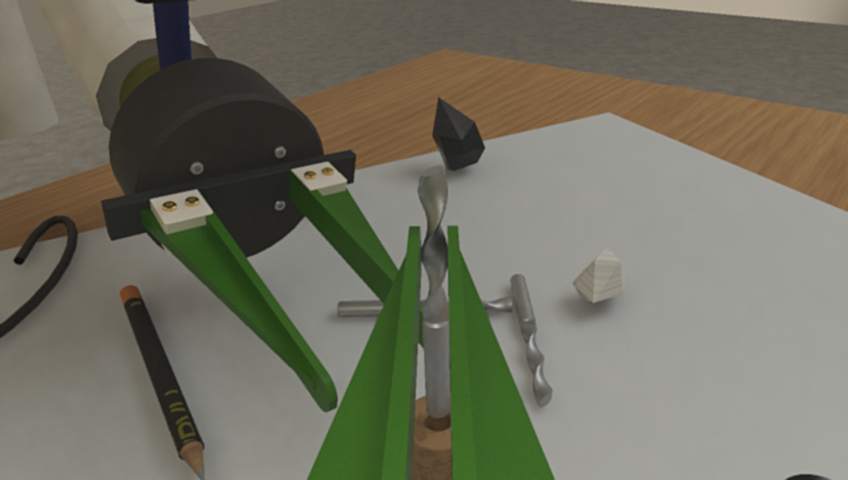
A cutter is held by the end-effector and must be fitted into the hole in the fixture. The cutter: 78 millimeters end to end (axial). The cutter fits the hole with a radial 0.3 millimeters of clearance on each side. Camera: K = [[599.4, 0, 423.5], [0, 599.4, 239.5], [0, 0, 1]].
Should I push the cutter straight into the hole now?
Yes. It's lined up and straight, so guide it straight in.
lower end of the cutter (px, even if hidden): [438, 410]
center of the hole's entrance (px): [438, 419]
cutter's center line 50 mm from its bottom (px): [434, 271]
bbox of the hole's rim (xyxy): [425, 409, 451, 429]
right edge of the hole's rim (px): [451, 419]
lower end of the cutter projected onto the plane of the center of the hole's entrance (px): [438, 419]
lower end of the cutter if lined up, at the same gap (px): [437, 410]
